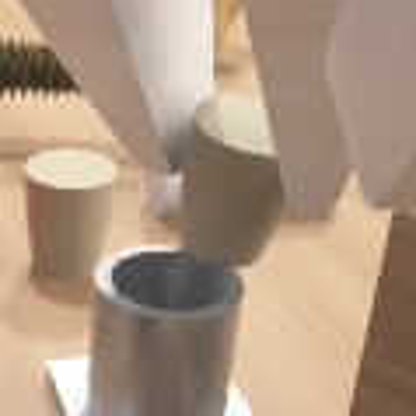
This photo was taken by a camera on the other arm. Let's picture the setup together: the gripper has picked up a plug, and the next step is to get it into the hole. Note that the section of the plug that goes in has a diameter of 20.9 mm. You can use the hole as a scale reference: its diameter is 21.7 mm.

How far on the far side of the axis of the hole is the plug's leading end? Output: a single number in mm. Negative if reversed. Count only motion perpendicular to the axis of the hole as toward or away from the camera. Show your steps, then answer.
Lower end at [220, 242], hole at [168, 279]
Gap along the axis ≈ 1.3 mm
Pushed straight in, it lands at [219, 248]
Its miss has a component of 36.7 px away from the camera
Scale that way ≈ 2.58 px/mm
Offset = 36.7 / 2.58 = 14.2 mm
Answer: +14.2
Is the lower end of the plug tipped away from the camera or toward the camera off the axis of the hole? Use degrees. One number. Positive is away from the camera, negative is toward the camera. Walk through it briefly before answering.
Lower end at [220, 242]
20 mm back along its center line: [246, 154]
If it were straight, that would be at [232, 148]
The difference has a component of 3.3 px toward the camera
At about 2.18 px/mm, that's 3.3 / 2.18 = 1.5 mm
Its top leans asin(1.5 / 20) = 4° that way, so its lower end points away from the camera
Answer: +4
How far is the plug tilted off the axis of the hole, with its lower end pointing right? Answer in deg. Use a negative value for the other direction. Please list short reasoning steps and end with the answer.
Lower end at [220, 242]
20 mm back along its center line: [246, 154]
If it were straight, that would be at [232, 148]
The difference has a component of 14.0 px right
At about 5.62 px/mm, that's 14.0 / 5.62 = 2.5 mm
Its top leans asin(2.5 / 20) = 7° that way, so its lower end points left
Answer: -7
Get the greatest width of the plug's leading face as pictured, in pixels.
87 px
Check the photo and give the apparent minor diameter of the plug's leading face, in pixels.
45 px
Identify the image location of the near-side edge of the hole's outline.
[163, 310]
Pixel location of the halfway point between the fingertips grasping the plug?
[249, 164]
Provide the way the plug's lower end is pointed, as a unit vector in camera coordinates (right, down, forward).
[-0.08, 0.81, 0.58]
